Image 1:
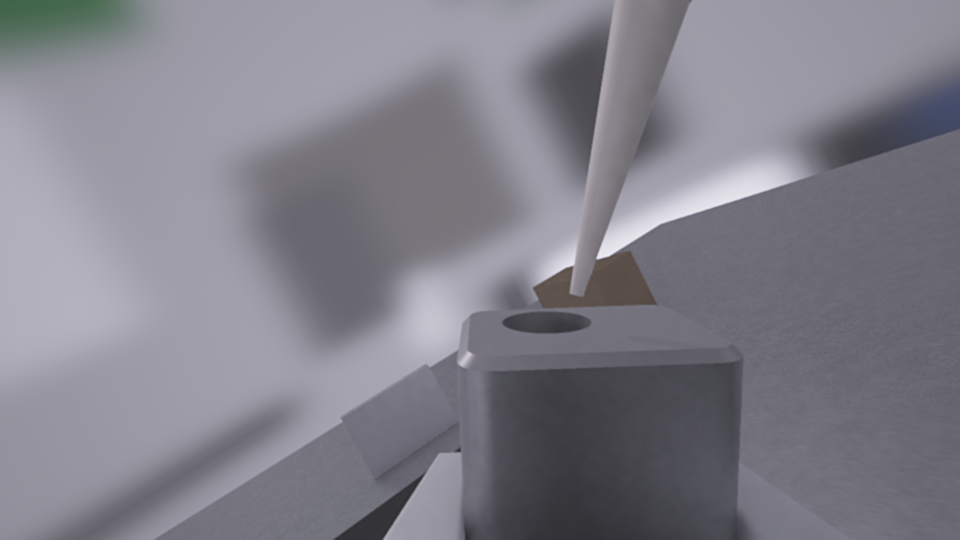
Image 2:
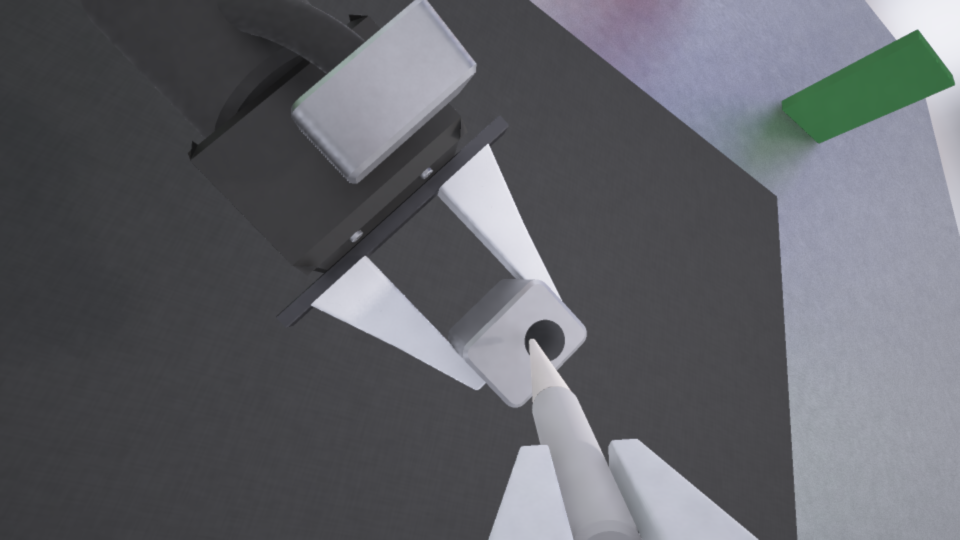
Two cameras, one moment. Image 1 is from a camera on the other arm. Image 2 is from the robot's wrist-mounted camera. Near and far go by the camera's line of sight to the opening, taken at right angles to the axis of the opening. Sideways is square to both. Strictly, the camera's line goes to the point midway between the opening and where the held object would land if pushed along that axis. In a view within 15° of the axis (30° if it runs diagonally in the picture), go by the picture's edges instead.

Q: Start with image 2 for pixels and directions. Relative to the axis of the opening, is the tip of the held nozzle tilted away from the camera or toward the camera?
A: away
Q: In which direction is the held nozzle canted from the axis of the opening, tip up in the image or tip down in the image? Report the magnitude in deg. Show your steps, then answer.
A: Tip at (532, 341)
50 mm back along its center line: (558, 416)
If it were straight, that would be at (595, 371)
The difference has a component of 56.1 px down in the image
At about 4.35 px/mm, that's 56.1 / 4.35 = 12.9 mm
Its tail end leans asin(12.9 / 50) = 15° that way, so its tip points up in the image
=> up, 15°
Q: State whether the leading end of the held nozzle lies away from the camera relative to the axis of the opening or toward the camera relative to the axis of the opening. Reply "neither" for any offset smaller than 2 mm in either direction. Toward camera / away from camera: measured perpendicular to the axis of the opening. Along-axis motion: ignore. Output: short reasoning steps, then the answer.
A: Image 2: tip at (532, 341), opening at (544, 340)
Image 1: tip at (576, 294), opening at (546, 321)
Let g be the gap along the axis, d the offset away from image 2's camera, and s the offset downward in image 2
s ≈ 2.1 mm
In image 2 it looks -3.8 mm out along the axis: 0.34 g + 0.94 d - 0.02 s = -3.8
In image 1 it looks 4.2 mm out along the axis: 0.97 g + 0.22 d + 0.12 s = 4.2
Solving: g = 5.4 mm, d = -6.0 mm
=> toward
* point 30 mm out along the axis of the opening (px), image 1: (543, 138)
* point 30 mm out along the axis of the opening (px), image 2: (578, 355)
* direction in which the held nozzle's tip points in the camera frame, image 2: [-0.01, -0.19, 0.98]
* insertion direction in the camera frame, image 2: [-0.18, 0.01, 0.98]
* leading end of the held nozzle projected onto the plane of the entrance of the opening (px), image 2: (527, 339)
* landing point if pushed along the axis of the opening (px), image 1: (576, 327)
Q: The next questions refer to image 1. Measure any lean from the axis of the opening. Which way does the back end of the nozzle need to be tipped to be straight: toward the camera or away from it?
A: The back end needs to be tipped toward the camera.
